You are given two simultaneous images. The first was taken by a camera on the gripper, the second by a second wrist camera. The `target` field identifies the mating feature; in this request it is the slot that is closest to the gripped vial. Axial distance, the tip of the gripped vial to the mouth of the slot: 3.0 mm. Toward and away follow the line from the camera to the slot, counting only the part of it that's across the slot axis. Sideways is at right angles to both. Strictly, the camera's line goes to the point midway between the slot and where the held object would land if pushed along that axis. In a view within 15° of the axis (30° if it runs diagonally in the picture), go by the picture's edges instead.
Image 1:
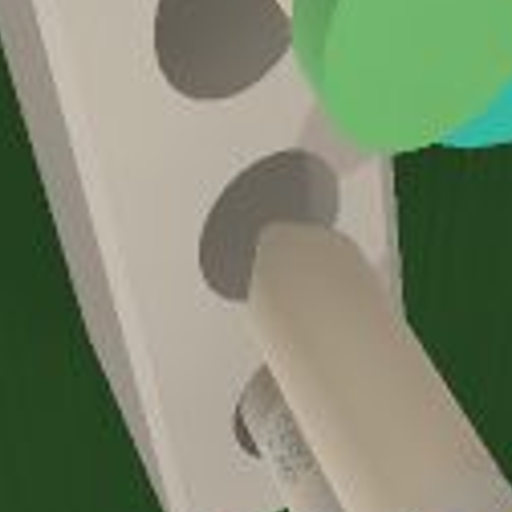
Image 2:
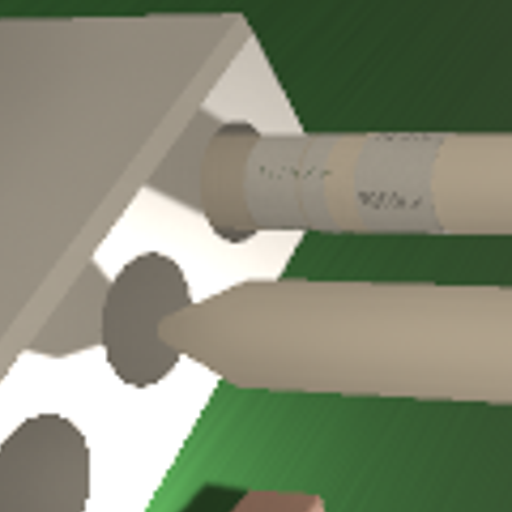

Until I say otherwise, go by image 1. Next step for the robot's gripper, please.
It's lined up and straight, so guide it straight in.
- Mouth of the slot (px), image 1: (268, 229)
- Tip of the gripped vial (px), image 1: (272, 236)
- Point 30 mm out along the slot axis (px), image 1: (353, 375)
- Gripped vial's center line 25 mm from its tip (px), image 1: (342, 358)
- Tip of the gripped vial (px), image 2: (166, 329)
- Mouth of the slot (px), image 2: (148, 319)
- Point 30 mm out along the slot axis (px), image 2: (362, 328)
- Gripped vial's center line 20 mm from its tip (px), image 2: (308, 335)
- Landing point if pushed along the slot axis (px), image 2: (145, 328)
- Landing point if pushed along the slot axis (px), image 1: (264, 222)
